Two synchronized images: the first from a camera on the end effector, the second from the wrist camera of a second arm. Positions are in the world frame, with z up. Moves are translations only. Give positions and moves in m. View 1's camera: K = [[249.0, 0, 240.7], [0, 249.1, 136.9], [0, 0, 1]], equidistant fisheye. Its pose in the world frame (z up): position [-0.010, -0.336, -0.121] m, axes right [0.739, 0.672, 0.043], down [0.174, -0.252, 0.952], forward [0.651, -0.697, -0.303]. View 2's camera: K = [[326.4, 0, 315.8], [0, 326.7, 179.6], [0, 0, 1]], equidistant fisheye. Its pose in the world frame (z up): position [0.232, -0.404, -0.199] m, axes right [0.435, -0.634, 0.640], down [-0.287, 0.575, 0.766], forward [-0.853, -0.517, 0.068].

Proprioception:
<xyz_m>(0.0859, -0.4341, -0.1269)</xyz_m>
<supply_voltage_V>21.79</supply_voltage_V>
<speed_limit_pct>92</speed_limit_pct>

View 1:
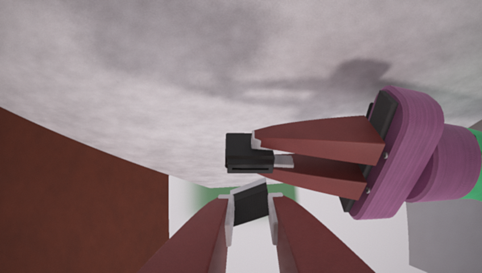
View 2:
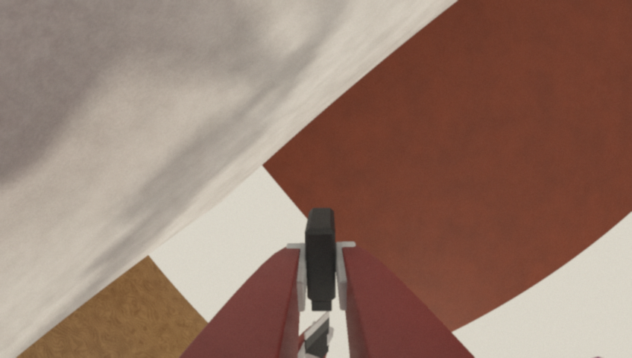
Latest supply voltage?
21.79 V

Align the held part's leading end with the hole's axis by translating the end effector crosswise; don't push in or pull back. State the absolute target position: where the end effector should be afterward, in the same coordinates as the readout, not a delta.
(0.0895, -0.4339, -0.1251)

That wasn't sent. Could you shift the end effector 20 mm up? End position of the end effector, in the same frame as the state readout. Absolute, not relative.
(0.0859, -0.4341, -0.1069)
